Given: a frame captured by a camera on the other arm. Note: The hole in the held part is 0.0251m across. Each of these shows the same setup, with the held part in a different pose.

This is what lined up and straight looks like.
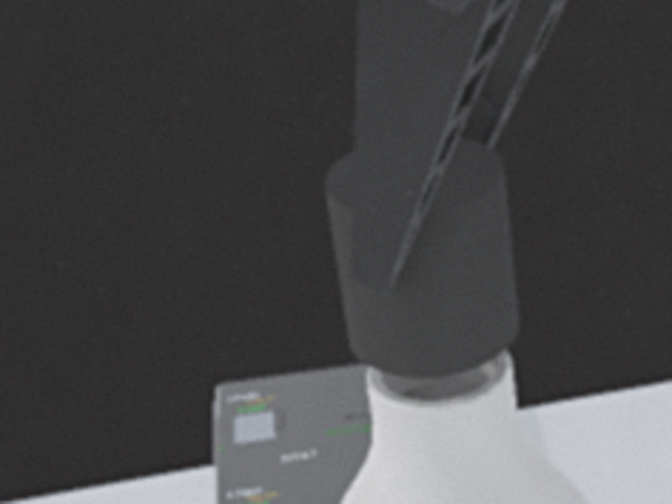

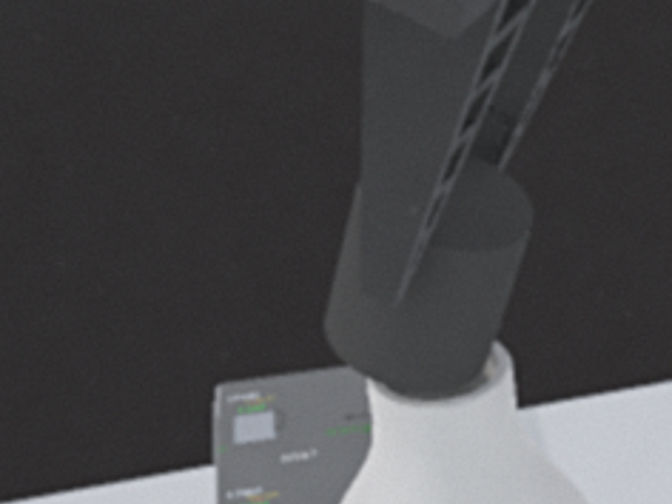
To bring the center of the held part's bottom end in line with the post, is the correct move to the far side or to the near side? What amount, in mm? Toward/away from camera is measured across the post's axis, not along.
3 mm to the near side

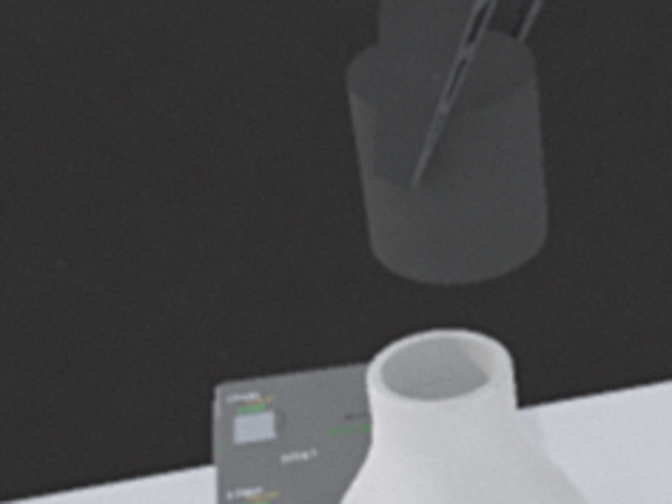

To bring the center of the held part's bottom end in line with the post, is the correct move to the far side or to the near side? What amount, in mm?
3 mm to the far side
